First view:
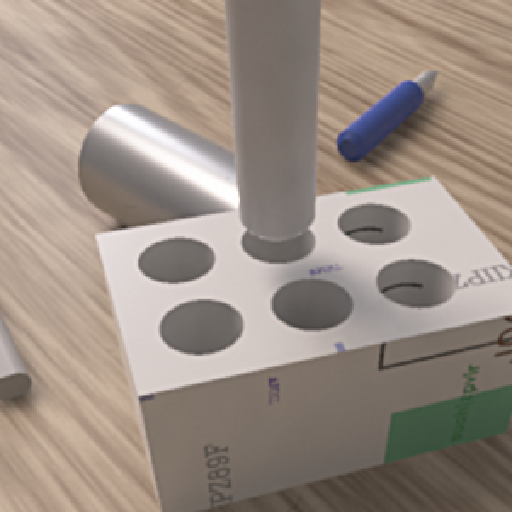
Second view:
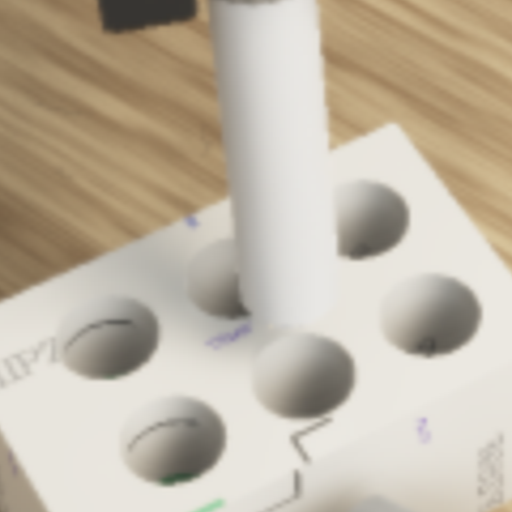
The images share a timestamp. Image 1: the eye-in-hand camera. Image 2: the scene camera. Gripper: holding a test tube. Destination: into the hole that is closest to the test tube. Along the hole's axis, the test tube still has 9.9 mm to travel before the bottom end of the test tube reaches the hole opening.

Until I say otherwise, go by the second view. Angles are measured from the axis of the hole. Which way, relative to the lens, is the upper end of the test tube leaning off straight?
Away from the lens
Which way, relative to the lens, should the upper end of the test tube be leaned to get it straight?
Toward the lens
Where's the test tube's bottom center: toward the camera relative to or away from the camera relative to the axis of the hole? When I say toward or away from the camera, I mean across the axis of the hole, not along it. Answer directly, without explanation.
away
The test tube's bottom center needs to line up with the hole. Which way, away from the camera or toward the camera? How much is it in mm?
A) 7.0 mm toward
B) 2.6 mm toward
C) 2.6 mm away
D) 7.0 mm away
A
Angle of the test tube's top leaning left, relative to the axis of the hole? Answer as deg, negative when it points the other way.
0
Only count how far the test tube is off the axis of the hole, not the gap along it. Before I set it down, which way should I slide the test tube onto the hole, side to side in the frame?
Right
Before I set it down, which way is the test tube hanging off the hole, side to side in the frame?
Left
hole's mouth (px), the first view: (278, 241)
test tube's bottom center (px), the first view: (277, 217)
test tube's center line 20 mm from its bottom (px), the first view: (275, 118)
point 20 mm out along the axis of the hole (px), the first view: (277, 146)
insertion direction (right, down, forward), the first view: [0.00, 0.68, 0.73]
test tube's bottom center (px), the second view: (290, 294)
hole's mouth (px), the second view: (303, 376)
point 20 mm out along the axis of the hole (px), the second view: (295, 289)
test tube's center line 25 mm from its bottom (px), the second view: (278, 165)
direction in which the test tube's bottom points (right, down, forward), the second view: [0.02, 0.76, 0.64]
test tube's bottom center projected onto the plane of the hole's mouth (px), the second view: (294, 336)
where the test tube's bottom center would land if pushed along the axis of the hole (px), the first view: (277, 262)
